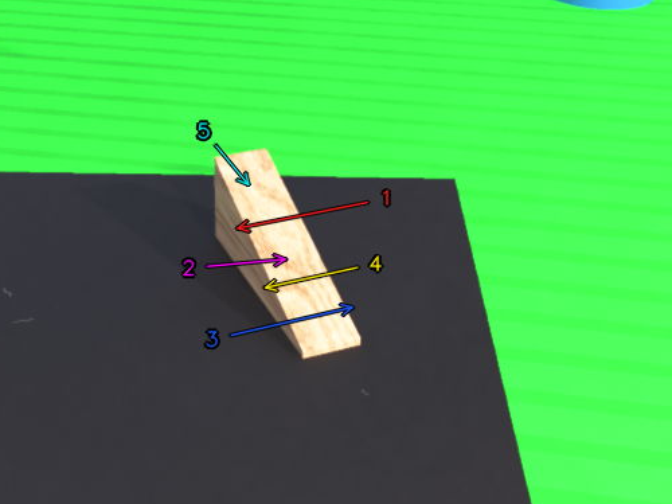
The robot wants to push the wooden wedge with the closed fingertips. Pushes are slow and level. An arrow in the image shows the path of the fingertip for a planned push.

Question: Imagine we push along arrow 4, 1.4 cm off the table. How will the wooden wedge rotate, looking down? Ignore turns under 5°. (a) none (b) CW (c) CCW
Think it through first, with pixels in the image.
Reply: The push goes from (357, 267) to (265, 287).
In the image, it goes mostly left.
The center of mass is at (269, 242).
The push's line passes below the center of mass.
Pushing left, below the center of mass, turns it clockwise.
Answer: b
